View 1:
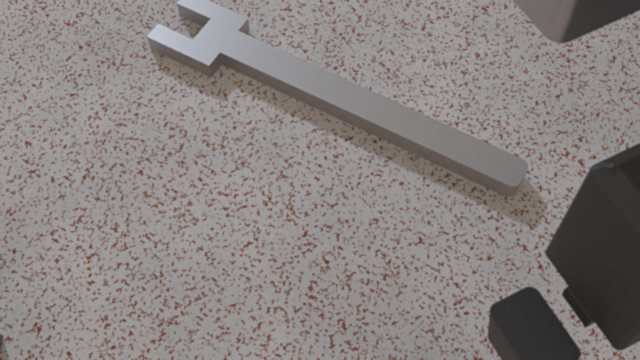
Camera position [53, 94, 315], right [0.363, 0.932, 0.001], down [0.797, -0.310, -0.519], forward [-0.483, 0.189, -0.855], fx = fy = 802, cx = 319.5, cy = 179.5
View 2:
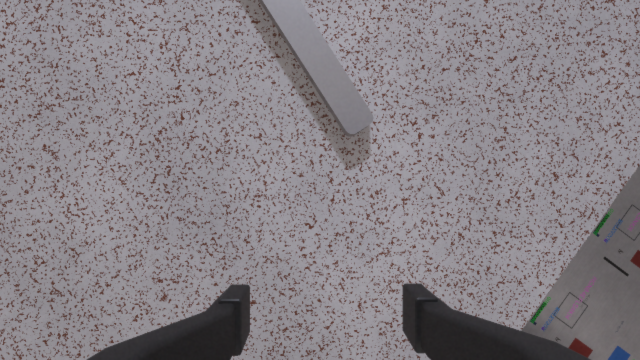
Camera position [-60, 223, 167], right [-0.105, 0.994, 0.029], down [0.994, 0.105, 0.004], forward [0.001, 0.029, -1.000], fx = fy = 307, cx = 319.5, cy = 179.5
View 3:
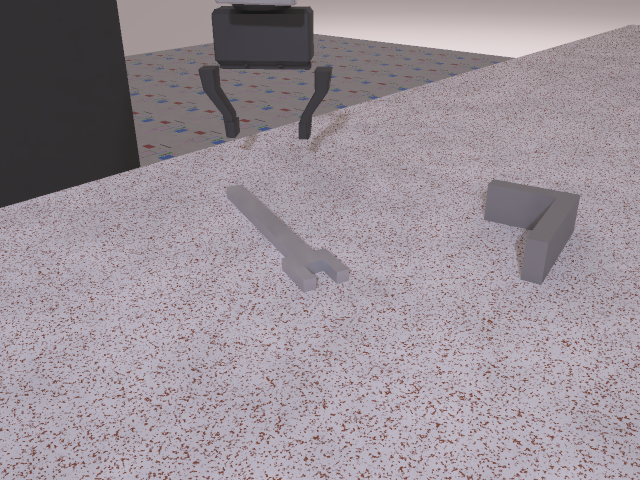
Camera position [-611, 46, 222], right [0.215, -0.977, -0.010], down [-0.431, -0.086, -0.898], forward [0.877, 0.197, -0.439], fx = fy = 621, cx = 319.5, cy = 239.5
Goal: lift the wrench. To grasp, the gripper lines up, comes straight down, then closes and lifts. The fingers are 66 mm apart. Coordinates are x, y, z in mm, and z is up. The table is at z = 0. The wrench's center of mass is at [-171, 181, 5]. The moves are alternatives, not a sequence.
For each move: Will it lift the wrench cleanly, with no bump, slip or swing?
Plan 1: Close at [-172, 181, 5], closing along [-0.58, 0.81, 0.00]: Yes
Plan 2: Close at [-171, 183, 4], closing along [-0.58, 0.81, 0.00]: Yes
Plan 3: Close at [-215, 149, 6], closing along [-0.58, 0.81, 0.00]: Yes
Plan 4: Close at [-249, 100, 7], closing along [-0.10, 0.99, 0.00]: No
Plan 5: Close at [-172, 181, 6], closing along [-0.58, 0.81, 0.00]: Yes
